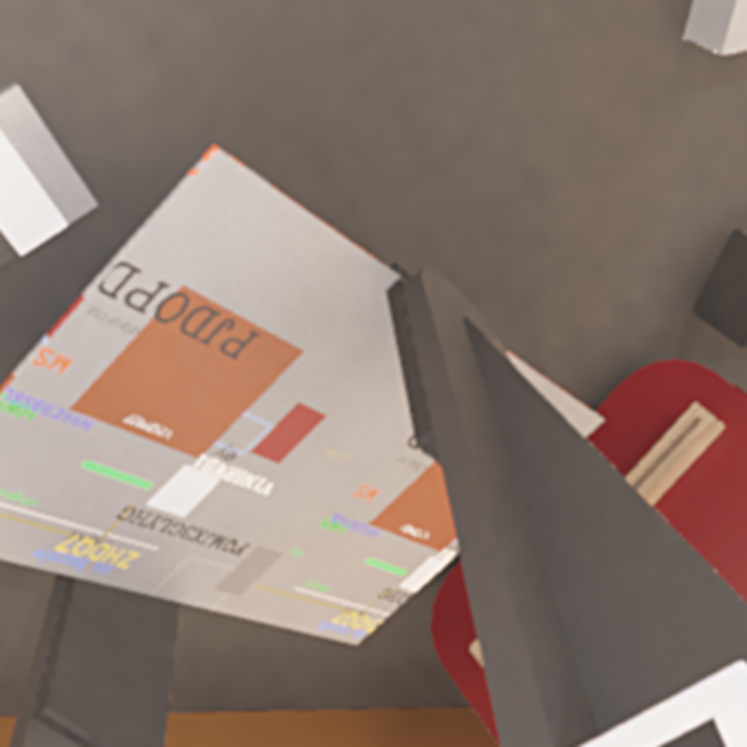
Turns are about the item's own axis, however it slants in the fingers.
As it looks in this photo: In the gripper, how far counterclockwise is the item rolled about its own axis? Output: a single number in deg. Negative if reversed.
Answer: 9
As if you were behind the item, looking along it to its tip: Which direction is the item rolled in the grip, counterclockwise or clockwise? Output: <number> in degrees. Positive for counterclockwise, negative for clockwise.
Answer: 9
